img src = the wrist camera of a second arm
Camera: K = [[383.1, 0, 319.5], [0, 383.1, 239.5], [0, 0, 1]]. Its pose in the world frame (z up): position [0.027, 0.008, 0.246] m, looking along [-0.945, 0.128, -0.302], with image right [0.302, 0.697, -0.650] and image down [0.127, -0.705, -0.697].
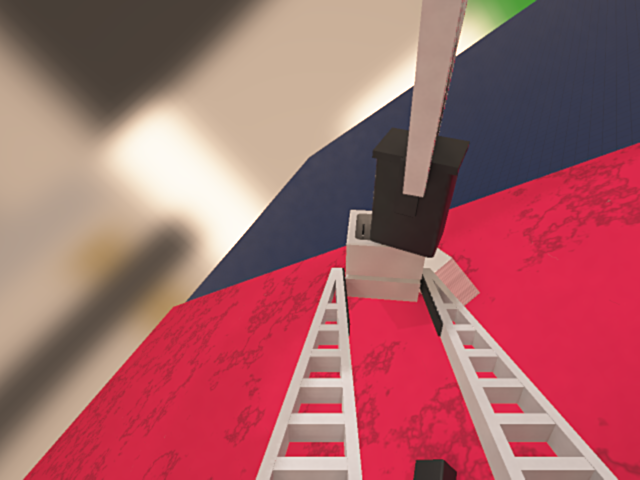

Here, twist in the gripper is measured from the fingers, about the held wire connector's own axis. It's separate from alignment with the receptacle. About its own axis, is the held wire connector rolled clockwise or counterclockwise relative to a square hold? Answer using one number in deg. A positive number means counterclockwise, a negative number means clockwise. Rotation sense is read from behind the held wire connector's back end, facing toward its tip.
-7
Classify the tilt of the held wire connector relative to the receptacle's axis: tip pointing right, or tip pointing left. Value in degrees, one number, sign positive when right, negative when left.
-1
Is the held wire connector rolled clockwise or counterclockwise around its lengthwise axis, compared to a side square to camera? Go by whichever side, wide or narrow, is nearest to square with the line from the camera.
clockwise
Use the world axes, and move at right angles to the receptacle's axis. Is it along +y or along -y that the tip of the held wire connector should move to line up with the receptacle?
+y
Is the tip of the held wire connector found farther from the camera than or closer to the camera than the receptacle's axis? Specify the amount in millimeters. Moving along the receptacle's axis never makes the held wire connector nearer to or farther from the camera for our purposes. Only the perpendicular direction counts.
closer, 7.3 mm
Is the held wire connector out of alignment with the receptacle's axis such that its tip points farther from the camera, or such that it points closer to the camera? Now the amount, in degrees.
farther, 3°
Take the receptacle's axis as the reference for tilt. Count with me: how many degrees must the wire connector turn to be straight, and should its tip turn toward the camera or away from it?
3 degrees, toward the camera.
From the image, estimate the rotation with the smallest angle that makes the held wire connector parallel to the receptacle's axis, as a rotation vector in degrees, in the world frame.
[-1, -2, 2]
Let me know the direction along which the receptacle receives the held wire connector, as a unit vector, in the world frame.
[-0.46, -0.48, -0.75]
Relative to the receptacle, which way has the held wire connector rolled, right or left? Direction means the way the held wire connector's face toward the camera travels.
left
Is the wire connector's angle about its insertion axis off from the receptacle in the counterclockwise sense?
No.
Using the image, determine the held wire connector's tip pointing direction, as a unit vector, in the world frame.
[-0.50, -0.46, -0.74]
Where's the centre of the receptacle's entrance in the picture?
(386, 227)
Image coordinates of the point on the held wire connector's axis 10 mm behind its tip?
(411, 207)
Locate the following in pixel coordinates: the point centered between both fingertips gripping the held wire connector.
(420, 169)
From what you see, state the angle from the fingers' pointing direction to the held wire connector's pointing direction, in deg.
0°
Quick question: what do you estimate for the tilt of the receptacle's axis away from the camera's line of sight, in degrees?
56°
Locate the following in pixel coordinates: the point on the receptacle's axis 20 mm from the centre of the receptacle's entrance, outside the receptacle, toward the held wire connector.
(392, 169)
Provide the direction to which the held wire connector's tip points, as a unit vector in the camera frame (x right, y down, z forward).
[0.01, 0.77, 0.64]
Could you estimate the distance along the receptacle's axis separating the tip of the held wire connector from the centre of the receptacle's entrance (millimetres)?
2.8 mm
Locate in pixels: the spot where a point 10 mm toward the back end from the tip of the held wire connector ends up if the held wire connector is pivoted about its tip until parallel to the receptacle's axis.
(411, 206)
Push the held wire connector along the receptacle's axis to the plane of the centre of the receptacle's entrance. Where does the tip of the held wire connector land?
(405, 243)
